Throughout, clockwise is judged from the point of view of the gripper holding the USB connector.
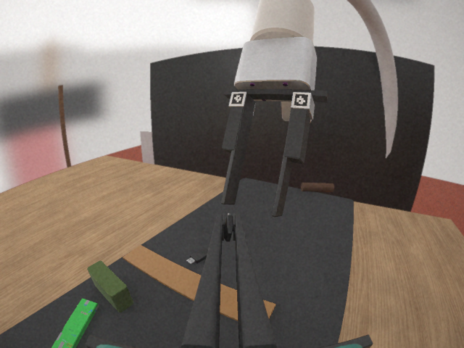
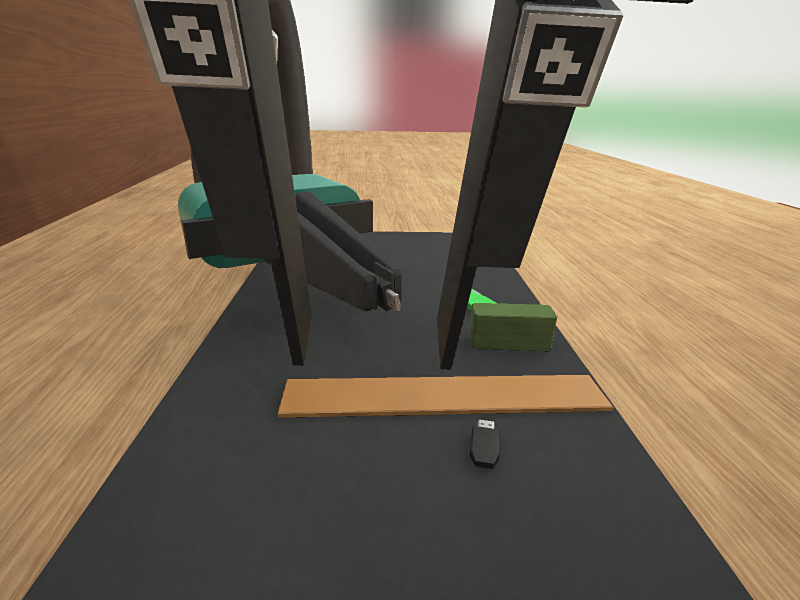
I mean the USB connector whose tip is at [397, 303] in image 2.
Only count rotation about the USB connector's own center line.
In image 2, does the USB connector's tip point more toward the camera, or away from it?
toward
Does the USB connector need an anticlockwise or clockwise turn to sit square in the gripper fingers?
anticlockwise
